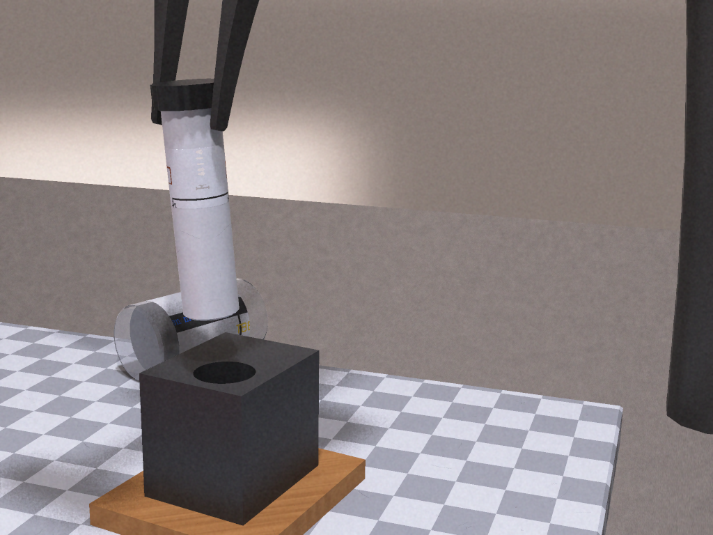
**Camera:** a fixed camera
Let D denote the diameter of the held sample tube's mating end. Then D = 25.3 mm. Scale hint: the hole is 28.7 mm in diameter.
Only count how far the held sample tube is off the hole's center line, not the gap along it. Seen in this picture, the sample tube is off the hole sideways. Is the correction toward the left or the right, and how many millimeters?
Toward the right, 5.4 mm
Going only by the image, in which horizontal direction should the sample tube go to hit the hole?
Rightward
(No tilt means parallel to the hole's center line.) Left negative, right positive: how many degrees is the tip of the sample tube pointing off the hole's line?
4°
